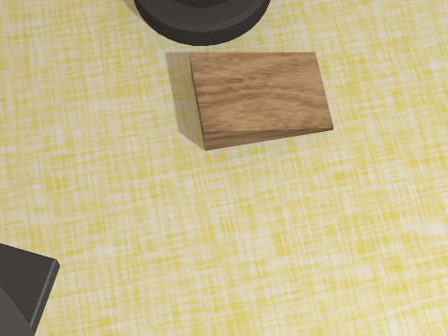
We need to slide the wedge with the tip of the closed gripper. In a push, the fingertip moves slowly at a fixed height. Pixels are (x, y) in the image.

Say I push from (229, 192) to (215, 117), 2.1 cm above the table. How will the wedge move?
It slides, and turns clockwise by about 20° (seen from above).
